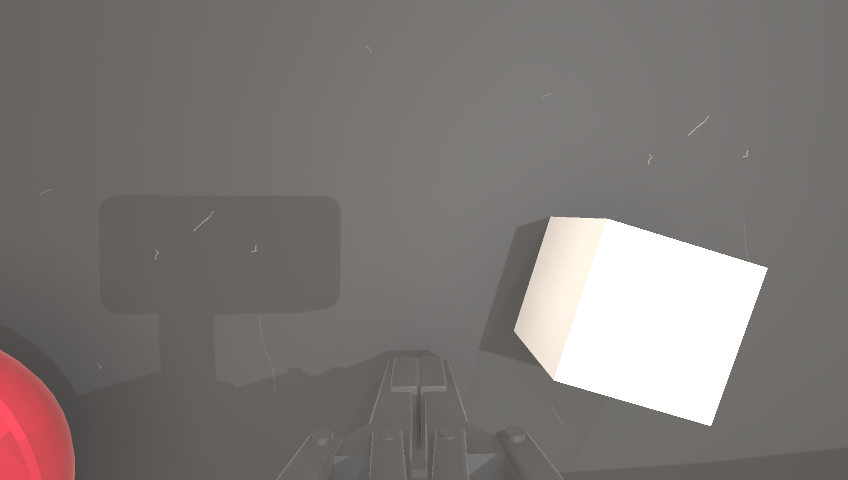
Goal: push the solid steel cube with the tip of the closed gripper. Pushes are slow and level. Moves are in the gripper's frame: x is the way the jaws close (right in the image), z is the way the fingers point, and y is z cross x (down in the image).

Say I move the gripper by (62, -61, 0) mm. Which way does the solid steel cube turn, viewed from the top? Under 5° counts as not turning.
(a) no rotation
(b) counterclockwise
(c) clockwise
c

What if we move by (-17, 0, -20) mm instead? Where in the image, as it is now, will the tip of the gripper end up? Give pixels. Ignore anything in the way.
(364, 411)

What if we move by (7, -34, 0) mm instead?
(437, 289)
